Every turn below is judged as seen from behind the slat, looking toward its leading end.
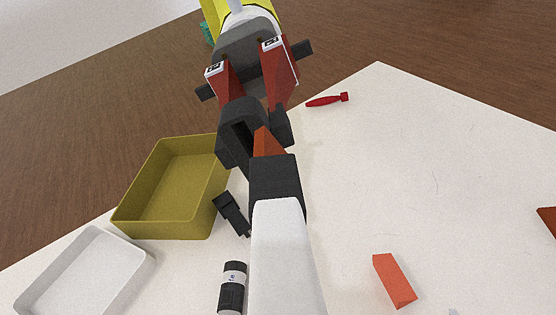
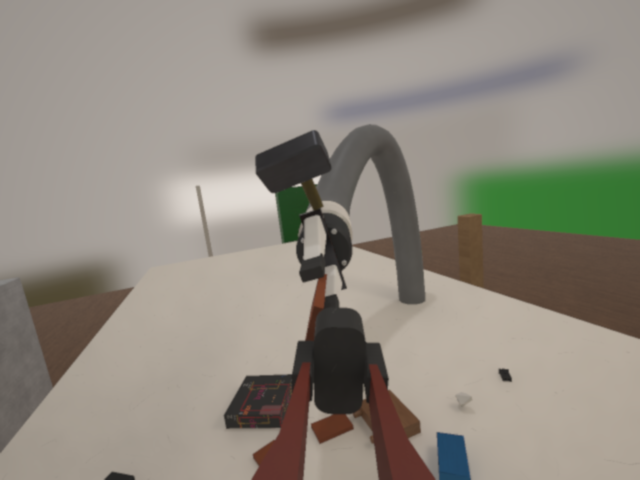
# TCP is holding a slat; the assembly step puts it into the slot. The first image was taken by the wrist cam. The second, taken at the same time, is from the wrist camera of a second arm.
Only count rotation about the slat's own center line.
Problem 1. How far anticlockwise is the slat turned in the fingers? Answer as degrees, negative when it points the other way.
31
